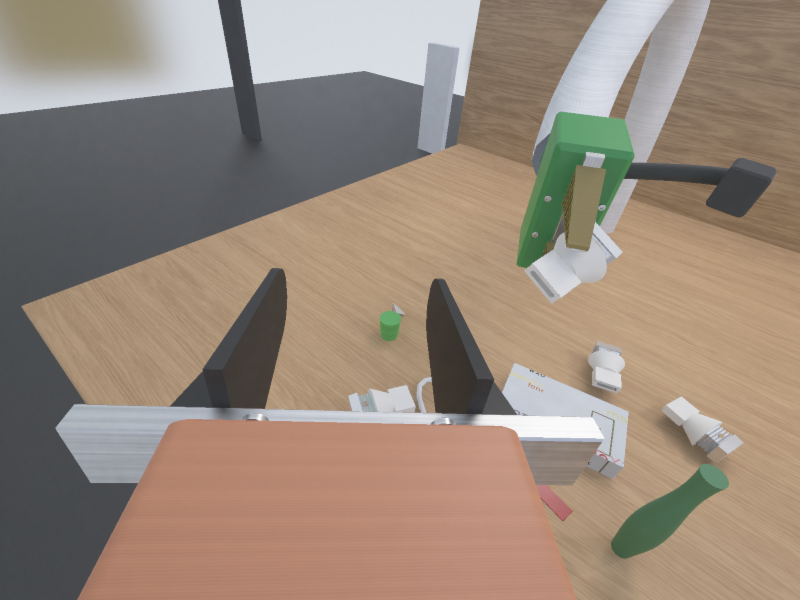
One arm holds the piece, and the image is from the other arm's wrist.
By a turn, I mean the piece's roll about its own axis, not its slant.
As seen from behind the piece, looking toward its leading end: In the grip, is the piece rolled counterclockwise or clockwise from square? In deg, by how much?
22° counterclockwise
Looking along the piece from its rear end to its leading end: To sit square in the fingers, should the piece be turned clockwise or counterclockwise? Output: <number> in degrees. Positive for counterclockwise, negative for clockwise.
-22
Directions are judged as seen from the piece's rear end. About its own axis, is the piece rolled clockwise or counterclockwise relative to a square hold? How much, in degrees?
22° counterclockwise
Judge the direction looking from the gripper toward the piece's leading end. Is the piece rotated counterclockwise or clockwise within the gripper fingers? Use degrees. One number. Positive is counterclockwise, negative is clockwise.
+22
